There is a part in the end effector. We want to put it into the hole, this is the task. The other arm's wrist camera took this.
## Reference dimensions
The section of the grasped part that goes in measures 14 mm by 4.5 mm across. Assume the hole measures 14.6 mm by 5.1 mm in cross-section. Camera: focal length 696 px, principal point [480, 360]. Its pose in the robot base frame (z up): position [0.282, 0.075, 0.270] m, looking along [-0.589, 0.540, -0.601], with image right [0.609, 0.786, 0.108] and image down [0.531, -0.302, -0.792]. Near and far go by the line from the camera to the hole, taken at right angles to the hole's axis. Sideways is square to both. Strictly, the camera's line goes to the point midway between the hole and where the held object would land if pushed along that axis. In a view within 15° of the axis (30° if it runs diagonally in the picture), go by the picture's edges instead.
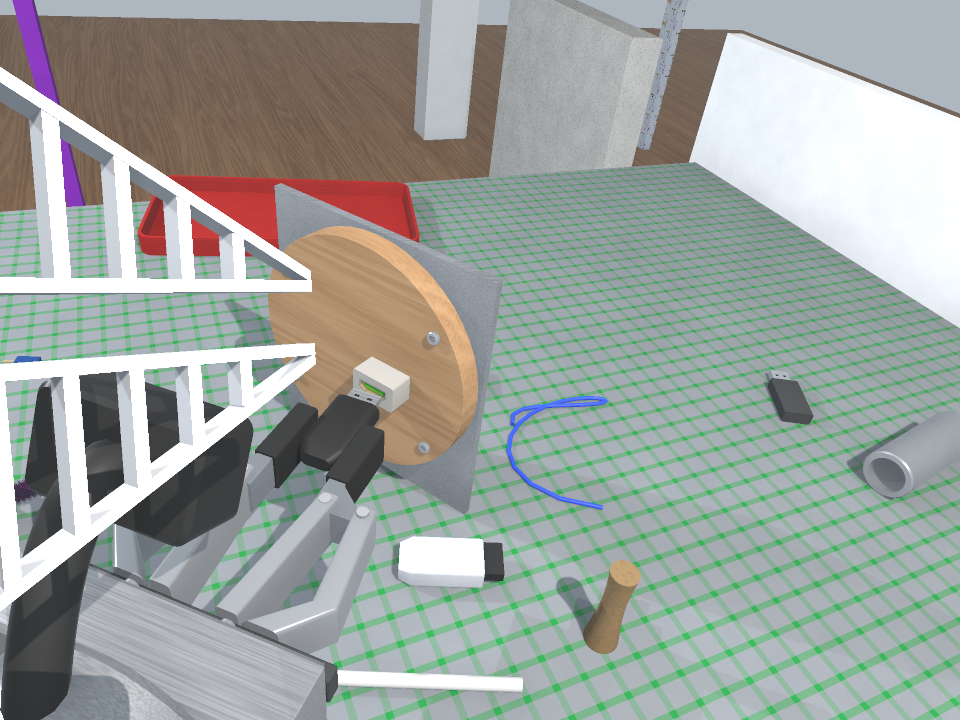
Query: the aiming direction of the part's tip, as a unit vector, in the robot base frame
[-0.54, 0.84, -0.01]
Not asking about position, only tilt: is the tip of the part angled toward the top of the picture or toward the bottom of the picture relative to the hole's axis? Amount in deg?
11° up
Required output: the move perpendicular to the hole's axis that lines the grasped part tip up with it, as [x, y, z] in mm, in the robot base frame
[-0.7, -0.2, -0.1]
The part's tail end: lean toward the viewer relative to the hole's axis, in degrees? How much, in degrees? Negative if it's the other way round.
9
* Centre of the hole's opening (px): [372, 390]
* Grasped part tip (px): [367, 395]
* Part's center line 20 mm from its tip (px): [346, 422]
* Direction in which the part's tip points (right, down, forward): [0.33, -0.54, 0.78]
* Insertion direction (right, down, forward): [0.56, -0.45, 0.70]
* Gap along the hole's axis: 4.2 mm
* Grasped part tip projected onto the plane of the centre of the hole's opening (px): [373, 391]
